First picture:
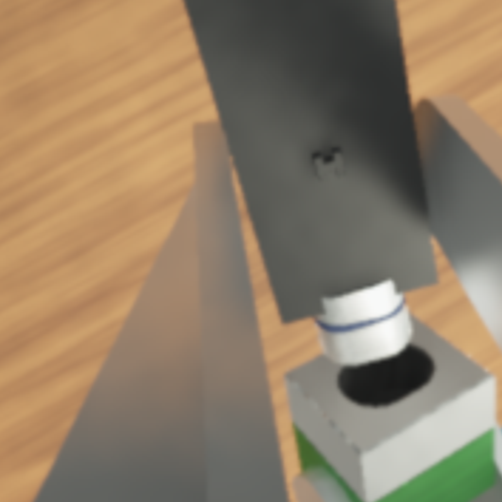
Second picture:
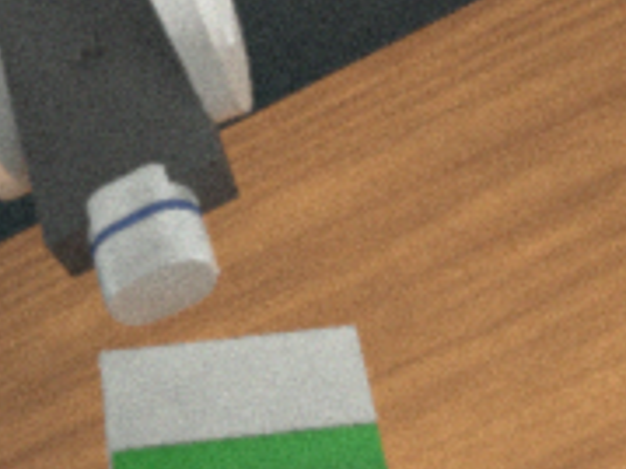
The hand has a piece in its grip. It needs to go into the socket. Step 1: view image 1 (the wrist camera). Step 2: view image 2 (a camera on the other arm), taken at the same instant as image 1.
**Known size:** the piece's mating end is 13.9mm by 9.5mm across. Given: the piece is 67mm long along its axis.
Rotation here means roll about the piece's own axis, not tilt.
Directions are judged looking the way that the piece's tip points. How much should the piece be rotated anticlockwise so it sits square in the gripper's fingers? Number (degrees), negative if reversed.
0
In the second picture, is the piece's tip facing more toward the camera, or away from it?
Toward
